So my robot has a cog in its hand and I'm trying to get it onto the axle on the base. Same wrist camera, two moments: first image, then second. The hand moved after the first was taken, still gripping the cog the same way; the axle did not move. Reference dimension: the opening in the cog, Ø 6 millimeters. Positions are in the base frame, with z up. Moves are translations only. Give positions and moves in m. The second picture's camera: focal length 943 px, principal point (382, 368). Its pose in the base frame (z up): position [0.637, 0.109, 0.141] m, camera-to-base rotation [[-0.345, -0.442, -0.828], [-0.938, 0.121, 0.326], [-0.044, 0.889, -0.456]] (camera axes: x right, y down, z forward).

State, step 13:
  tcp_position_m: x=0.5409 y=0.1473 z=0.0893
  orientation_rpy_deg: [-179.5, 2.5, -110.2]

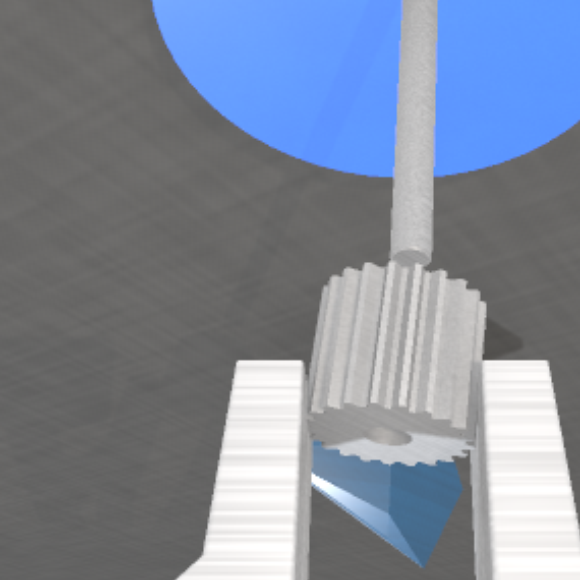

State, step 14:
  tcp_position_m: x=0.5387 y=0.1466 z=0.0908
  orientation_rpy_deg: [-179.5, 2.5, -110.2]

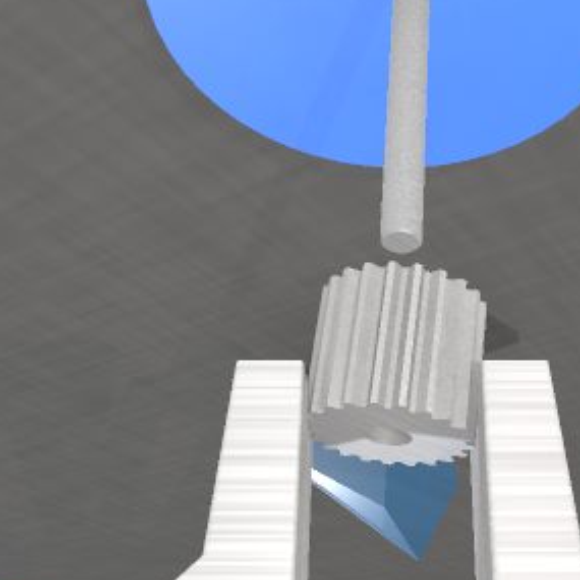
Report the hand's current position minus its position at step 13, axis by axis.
x=-0.0022 y=-0.0007 z=0.0015
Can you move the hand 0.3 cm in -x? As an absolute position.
x=0.5357 y=0.1466 z=0.0908
